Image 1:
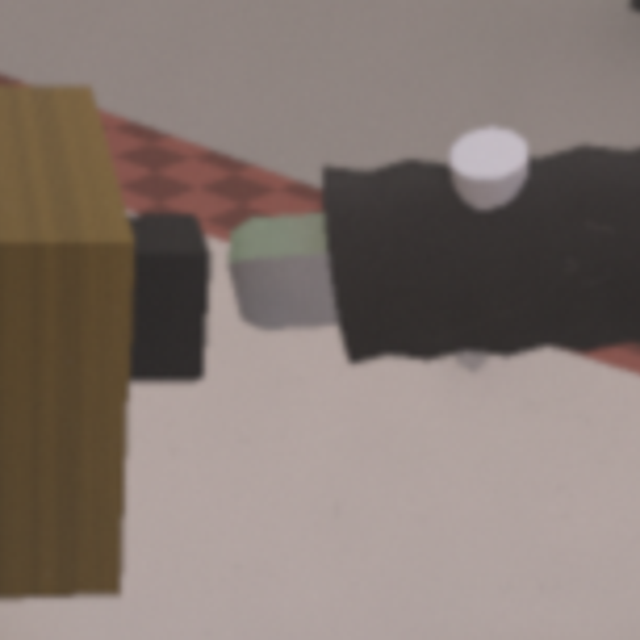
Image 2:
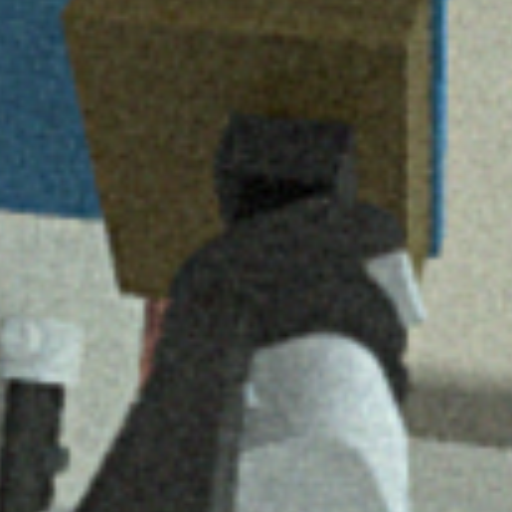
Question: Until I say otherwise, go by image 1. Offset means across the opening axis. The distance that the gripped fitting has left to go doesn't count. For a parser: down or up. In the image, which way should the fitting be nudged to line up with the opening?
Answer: down

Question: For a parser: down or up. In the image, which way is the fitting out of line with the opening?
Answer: up

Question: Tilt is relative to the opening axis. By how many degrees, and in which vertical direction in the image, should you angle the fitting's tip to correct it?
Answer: 3° up

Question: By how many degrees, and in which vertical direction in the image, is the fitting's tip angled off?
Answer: 3° down

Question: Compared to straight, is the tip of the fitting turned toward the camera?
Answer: No
